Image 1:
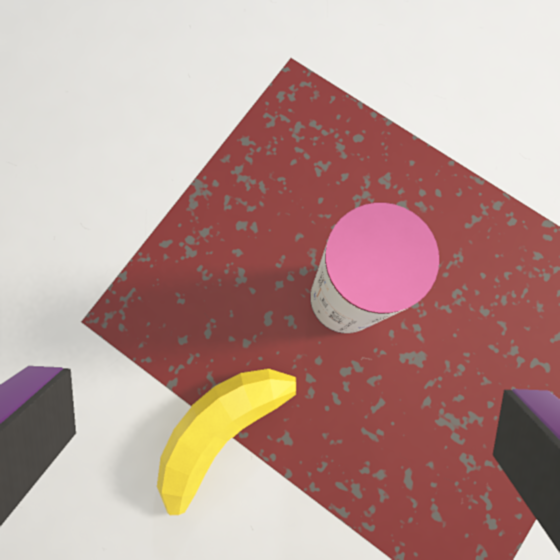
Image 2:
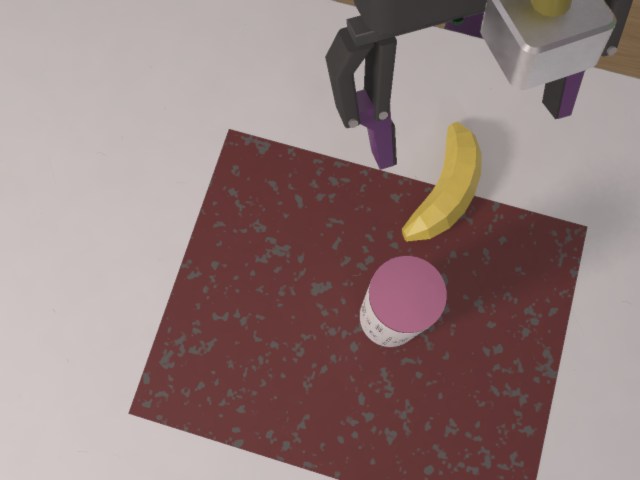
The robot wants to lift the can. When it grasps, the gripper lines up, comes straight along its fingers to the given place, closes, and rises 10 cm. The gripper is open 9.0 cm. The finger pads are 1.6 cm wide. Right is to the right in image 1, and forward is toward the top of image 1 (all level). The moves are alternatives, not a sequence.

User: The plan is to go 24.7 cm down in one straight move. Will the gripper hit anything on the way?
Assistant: Yes.

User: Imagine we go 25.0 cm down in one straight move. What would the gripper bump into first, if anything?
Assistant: The banana

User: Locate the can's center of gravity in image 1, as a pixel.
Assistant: (359, 282)

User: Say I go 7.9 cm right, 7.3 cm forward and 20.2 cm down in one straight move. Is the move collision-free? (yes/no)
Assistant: no

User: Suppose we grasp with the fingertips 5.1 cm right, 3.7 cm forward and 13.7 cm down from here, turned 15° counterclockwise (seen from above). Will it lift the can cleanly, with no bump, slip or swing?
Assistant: No.
